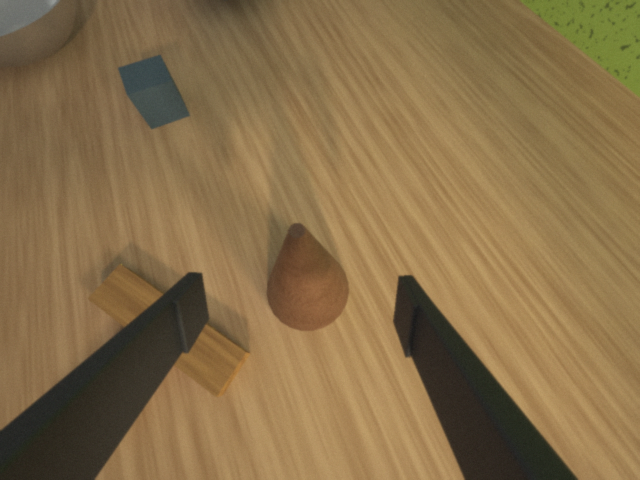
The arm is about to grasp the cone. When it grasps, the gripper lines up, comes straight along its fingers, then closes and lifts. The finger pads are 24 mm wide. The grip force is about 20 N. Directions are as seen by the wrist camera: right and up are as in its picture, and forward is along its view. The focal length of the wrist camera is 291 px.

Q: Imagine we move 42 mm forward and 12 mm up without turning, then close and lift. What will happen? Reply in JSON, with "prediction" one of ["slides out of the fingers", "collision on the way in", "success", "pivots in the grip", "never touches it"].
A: {"prediction": "success"}

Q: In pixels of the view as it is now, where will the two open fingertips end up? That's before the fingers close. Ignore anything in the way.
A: (234, 262) and (377, 264)

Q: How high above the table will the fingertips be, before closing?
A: 51 mm

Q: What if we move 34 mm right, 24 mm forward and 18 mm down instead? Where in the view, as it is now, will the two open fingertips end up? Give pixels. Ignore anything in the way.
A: (289, 321) and (448, 324)

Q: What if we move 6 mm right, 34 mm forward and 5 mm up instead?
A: (241, 275) and (391, 277)
